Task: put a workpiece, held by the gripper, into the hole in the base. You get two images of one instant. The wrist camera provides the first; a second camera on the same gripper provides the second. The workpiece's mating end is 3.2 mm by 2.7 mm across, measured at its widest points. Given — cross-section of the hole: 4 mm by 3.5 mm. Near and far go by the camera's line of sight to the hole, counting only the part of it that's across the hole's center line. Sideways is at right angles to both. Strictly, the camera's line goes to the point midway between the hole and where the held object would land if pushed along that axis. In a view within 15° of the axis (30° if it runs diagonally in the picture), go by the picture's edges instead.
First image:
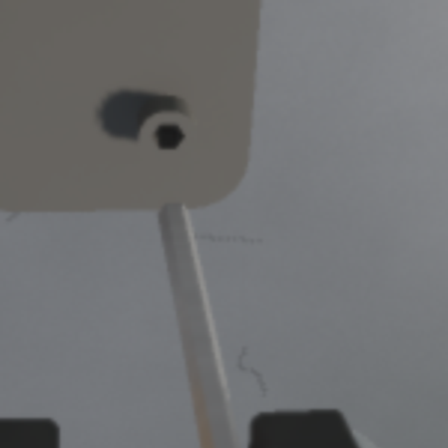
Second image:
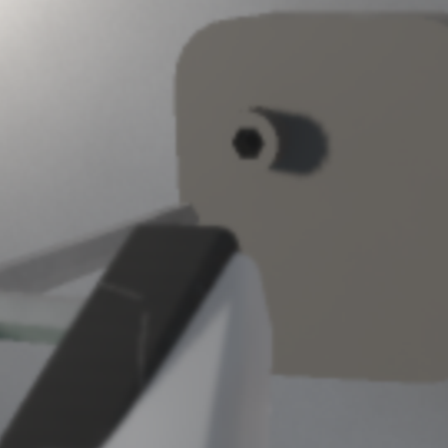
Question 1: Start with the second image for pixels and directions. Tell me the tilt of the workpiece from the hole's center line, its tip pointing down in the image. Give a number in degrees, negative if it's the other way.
4.3
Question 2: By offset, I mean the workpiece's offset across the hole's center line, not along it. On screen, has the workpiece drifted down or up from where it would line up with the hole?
Down
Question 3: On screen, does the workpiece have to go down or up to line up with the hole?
Up
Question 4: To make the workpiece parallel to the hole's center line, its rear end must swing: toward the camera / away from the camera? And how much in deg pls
toward, 1.5°
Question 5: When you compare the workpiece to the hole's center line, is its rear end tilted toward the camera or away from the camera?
away
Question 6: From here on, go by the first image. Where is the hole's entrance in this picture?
x=168, y=136
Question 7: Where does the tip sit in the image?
x=172, y=212
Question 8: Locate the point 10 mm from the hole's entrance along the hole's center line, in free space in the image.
x=175, y=184
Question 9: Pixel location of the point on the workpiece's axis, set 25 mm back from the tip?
x=211, y=403
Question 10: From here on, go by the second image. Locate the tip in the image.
x=185, y=218
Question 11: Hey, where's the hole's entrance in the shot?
x=248, y=143
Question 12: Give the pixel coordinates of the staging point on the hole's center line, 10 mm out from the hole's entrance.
x=213, y=158
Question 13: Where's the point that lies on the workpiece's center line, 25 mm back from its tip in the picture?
x=39, y=271
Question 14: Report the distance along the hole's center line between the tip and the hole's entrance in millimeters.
20.4 mm
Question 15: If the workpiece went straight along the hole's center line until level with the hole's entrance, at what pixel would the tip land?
x=260, y=177
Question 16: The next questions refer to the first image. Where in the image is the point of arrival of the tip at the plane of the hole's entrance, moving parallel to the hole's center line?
x=158, y=109
